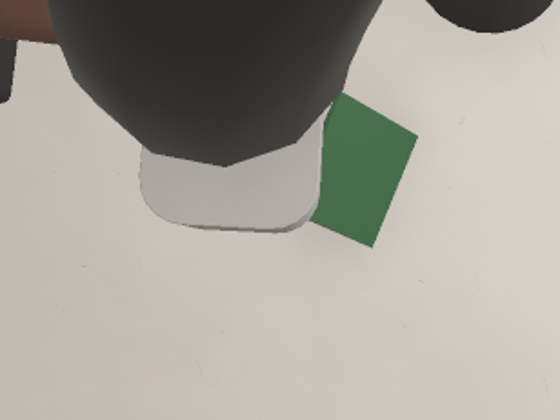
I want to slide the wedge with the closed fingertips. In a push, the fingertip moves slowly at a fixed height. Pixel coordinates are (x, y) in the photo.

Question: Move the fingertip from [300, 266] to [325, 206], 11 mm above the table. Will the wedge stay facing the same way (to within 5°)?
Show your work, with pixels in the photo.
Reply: In the photo, it goes mostly up.
The center of mass is at [343, 166].
The push's line passes through the center of mass.
Pushing up, through the center of mass, slides it with almost no turn.
Answer: Yes
